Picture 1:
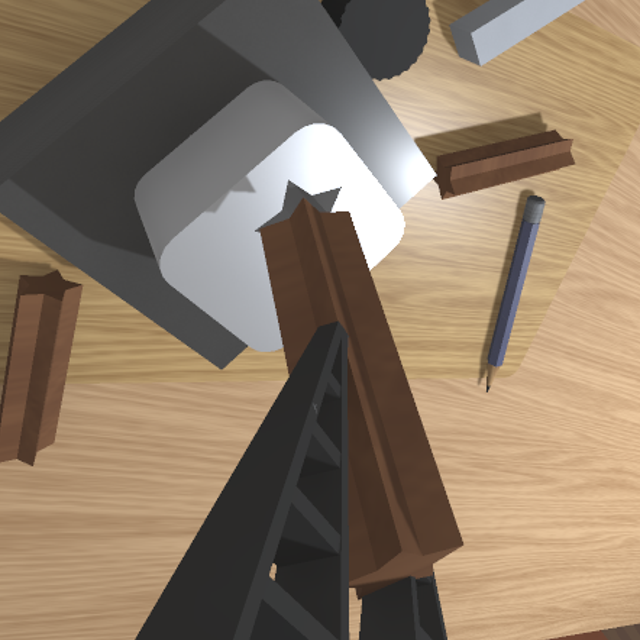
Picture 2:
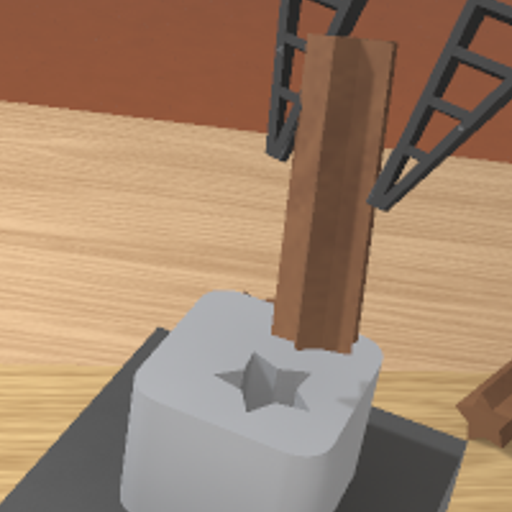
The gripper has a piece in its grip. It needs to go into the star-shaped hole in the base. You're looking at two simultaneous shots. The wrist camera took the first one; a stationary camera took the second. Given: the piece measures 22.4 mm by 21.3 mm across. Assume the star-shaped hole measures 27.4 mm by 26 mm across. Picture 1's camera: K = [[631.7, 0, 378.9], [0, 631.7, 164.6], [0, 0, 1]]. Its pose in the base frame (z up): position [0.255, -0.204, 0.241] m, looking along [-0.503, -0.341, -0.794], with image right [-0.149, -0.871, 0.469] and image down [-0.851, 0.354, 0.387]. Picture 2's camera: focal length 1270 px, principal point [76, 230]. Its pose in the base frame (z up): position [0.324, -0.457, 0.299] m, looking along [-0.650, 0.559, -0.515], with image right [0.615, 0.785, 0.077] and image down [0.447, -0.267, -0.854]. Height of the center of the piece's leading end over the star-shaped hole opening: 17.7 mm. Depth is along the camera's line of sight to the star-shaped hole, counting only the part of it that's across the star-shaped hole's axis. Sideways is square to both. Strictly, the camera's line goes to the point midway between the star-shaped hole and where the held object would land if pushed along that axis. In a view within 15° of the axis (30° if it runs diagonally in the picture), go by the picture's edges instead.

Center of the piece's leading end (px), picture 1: [305, 229]
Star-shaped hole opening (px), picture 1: [303, 220]
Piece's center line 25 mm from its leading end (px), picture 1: [328, 312]
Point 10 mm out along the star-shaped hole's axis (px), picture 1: [317, 237]
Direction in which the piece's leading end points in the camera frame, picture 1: [-0.28, -0.67, 0.69]
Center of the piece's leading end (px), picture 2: [316, 342]
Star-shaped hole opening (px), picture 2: [267, 383]
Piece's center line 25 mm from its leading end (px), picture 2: [329, 246]
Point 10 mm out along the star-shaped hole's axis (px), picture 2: [272, 353]
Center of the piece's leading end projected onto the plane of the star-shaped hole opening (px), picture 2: [304, 397]
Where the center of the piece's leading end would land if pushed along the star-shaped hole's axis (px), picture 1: [281, 198]

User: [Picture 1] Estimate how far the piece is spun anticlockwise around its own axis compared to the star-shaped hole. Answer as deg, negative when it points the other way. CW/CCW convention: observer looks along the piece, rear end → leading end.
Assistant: -10

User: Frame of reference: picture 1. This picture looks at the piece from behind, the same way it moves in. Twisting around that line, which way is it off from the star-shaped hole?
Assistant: Clockwise.

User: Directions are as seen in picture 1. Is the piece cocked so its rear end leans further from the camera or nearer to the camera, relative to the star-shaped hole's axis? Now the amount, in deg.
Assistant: 10 degrees further

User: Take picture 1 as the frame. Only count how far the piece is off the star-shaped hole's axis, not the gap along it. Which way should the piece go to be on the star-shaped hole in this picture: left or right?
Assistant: right

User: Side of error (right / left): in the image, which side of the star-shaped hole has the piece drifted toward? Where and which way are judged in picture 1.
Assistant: Left

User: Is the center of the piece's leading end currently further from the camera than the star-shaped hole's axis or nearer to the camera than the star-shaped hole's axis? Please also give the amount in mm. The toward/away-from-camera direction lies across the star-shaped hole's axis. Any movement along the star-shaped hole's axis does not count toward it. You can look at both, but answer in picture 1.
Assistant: 10.4 mm nearer

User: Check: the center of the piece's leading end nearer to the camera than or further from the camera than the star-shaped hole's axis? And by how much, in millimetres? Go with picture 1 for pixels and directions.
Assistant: 10.4 mm nearer

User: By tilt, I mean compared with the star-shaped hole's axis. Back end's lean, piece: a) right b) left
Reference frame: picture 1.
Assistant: b

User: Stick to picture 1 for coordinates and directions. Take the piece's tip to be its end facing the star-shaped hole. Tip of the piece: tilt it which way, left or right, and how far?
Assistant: 18° to the left

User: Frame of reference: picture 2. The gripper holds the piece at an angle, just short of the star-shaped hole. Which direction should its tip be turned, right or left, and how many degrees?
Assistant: Left, 4 degrees

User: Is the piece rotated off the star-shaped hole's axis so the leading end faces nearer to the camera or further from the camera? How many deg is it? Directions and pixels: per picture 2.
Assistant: 20 degrees nearer

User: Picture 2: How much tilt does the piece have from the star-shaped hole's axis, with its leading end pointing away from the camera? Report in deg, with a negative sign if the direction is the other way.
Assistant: -20

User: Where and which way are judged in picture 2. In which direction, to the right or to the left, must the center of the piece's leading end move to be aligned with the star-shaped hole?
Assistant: Left

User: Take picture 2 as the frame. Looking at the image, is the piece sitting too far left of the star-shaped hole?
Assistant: No
